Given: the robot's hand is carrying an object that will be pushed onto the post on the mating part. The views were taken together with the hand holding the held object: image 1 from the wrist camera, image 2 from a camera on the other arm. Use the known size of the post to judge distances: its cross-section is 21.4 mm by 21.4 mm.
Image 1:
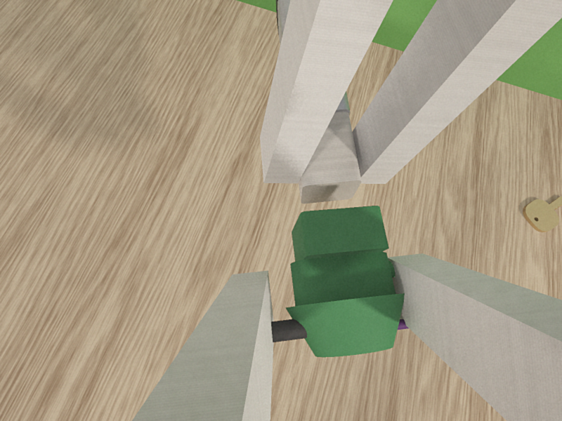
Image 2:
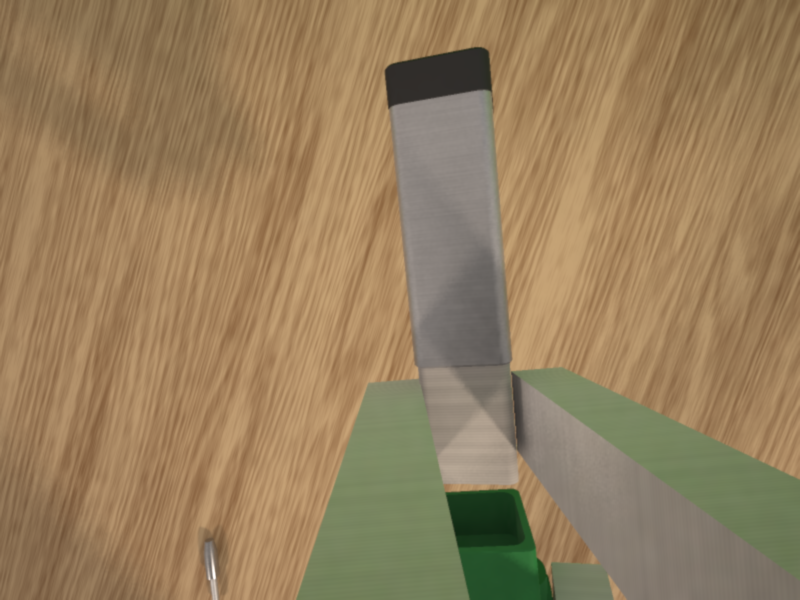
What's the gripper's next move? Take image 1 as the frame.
Twist the object 7° counterclockwise, as seen from its rear end. Move the object 5.2 mm away from the camera. Then guide it straight on.
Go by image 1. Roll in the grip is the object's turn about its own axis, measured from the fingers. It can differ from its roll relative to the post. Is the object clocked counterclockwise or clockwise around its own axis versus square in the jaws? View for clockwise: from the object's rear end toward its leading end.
Clockwise
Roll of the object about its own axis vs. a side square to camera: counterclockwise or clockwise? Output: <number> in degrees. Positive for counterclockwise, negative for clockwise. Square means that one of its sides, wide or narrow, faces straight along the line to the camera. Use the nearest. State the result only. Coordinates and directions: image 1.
-16
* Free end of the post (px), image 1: (329, 193)
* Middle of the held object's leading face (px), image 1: (331, 220)
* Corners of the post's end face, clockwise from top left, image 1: (302, 185), (362, 179), (351, 199), (300, 204)
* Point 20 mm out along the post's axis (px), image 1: (337, 244)
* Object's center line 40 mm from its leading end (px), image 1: (352, 340)
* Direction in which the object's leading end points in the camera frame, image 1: [-0.11, -0.94, 0.32]
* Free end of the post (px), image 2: (474, 462)
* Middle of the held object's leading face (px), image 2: (472, 517)
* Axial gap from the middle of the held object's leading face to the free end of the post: 12.0 mm
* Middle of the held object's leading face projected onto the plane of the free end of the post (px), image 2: (468, 472)
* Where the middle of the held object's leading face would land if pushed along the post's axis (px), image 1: (327, 188)
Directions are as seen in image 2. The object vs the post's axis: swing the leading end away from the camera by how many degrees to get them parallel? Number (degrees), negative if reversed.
-2
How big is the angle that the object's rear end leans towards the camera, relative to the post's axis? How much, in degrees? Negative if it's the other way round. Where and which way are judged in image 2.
2
